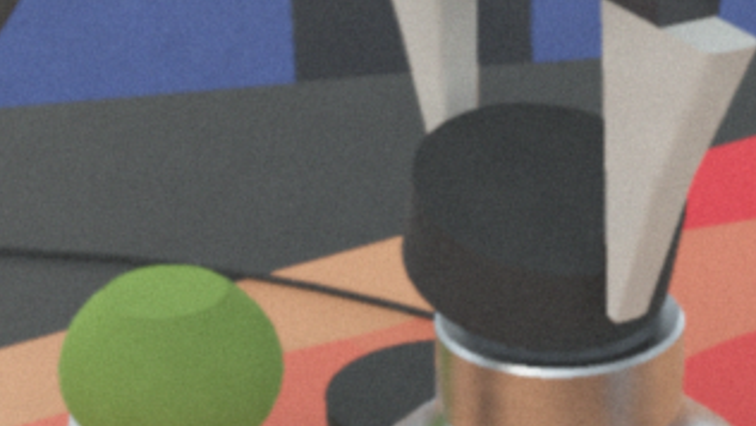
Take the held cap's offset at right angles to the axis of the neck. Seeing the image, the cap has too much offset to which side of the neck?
The left
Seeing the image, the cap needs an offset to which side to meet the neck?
The right
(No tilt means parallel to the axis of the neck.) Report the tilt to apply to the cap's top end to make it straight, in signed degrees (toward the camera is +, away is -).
-14°
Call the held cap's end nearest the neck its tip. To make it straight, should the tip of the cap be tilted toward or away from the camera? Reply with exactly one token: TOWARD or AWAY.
TOWARD
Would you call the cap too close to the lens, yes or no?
No
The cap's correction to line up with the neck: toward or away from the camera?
Toward
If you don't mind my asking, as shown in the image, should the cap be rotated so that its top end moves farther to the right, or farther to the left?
Its top end should move 9° farther to the left.
